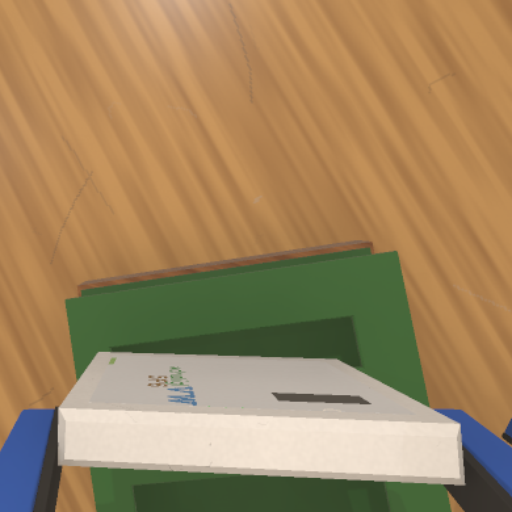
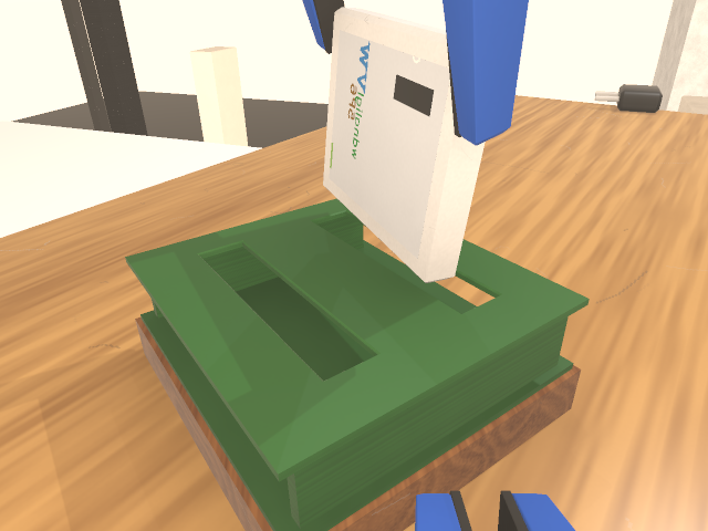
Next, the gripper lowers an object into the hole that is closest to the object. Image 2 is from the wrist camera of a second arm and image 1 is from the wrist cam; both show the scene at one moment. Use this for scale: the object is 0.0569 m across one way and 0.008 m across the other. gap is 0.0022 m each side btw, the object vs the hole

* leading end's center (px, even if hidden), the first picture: [214, 371]
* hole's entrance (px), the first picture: [231, 357]
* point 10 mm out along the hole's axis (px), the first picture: [235, 369]
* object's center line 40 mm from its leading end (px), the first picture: [243, 425]
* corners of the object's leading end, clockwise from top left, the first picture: [104, 356], [328, 363], [329, 386], [104, 378]
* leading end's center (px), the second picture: [378, 228]
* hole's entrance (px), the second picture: [392, 252]
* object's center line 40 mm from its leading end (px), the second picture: [399, 69]
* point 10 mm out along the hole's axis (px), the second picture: [393, 217]
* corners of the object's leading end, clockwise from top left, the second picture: [328, 190], [344, 188], [444, 279], [425, 283]
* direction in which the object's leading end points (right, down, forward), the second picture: [-0.09, 0.86, 0.51]
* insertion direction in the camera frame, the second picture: [0.02, 0.87, 0.49]
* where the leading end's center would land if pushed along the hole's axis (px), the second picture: [378, 247]
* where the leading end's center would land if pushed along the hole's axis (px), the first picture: [213, 364]
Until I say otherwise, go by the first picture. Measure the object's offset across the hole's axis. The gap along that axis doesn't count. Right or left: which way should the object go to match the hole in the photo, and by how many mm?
Right, 5 mm
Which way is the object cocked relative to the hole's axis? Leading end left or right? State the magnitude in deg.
left, 5 degrees
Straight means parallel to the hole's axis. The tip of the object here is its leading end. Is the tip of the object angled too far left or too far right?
Too far left
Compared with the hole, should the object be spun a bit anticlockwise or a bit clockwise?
anticlockwise
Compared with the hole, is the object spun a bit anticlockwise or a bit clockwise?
clockwise
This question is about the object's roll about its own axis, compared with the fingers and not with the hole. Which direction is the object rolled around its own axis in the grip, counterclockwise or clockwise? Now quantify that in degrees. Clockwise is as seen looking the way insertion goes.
clockwise, 1 degree
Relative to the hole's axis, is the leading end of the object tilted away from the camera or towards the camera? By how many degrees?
away, 4 degrees
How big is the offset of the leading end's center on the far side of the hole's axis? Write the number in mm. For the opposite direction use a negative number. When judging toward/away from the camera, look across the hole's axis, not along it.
1
